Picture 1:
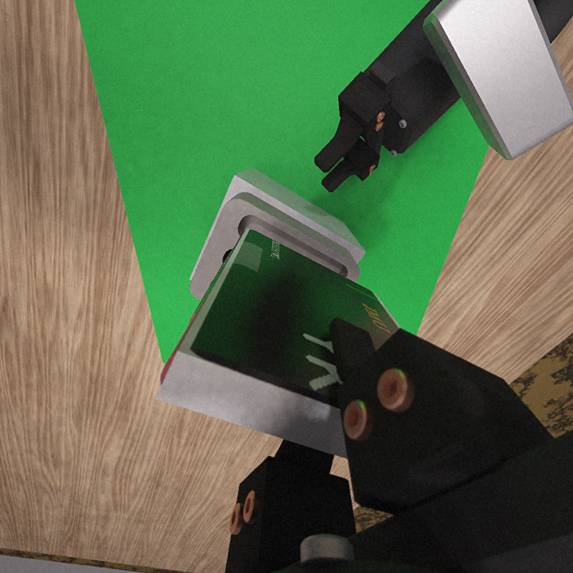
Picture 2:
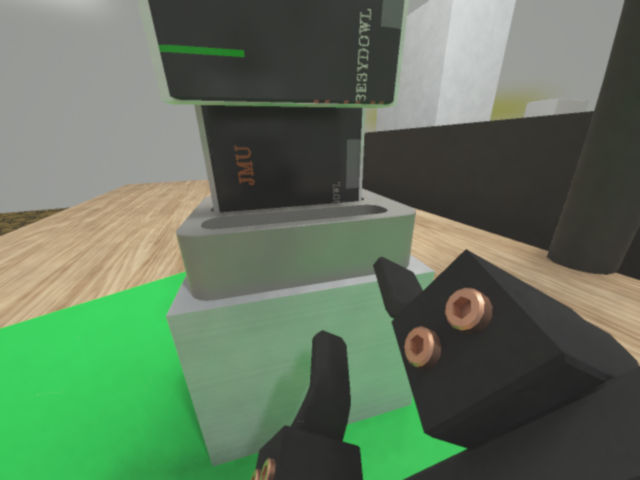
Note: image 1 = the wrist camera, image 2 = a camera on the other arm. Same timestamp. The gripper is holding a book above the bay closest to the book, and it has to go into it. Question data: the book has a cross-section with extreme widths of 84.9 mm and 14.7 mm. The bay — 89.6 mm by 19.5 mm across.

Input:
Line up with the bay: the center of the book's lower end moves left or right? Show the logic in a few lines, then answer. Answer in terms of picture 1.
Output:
Leading end at (309, 272), bay at (295, 252)
Gap along the axis ≈ 46.0 mm
Pushed straight in, it lands at (304, 244)
Its miss has a component of 10.6 px right
Scale that way ≈ 1.36 px/mm
Offset = 10.6 / 1.36 = 7.8 mm
Final answer: Left
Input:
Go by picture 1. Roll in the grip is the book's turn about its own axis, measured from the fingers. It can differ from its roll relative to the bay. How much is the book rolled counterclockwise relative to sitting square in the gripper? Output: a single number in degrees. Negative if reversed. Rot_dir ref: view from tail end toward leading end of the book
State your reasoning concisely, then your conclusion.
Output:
Across its leading end, its midline runs from (241, 237) to (369, 302)
Square in the fingers, that would run from (241, 237) to (369, 302)
So it's rolled about 0°
Final answer: 0
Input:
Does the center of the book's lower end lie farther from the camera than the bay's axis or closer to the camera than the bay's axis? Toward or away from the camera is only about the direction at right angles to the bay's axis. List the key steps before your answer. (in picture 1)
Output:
Picture 1: leading end at (309, 272), bay at (295, 252)
Picture 2: leading end at (291, 105), bay at (301, 215)
Let g be the gap along the axis, d the offset away from picture 1's camera, and s the offset to the right in picture 1
s ≈ 7.8 mm
In picture 1 it looks 11.5 mm out along the axis: 0.36 g + 0.93 d - 0.05 s = 11.5
In picture 2 it looks 41.8 mm out along the axis: 0.96 g + 0.18 d - 0.2 s = 41.8
Solving: g = 46.1 mm, d = -5.1 mm
Final answer: Closer
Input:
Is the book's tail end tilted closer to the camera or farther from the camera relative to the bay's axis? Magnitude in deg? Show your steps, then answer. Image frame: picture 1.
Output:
Leading end at (309, 272)
50 mm back along its center line: (323, 323)
If it were straight, that would be at (319, 329)
The difference has a component of 5.0 px closer to the camera
At about 2.09 px/mm, that's 5.0 / 2.09 = 2.4 mm
Its tail end leans asin(2.4 / 50) = 3° that way, so its leading end points farther from the camera
Final answer: 3 deg closer
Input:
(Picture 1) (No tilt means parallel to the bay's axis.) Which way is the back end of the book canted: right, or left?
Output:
It's canted right.
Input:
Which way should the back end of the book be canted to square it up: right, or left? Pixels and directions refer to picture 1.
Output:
It should be canted left.
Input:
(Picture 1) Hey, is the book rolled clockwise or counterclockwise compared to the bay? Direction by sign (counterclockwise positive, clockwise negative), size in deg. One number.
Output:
1
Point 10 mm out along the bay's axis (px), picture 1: (295, 257)
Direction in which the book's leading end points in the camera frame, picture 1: [-0.04, -0.42, 0.91]
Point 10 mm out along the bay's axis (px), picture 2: (300, 194)
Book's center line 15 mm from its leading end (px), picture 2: (289, 56)
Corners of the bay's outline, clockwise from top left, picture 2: (205, 218), (375, 203), (393, 212), (197, 231)
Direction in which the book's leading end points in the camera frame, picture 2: [0.00, 0.91, 0.42]
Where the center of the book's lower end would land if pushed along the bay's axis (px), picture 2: (297, 220)
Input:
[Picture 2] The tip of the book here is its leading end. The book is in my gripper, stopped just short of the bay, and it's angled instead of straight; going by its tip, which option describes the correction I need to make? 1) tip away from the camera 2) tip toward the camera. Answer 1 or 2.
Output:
2
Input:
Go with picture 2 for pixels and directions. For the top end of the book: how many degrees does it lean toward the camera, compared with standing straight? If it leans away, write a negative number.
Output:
+3°
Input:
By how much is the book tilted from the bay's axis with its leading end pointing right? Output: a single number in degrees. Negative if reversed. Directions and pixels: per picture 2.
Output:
-1
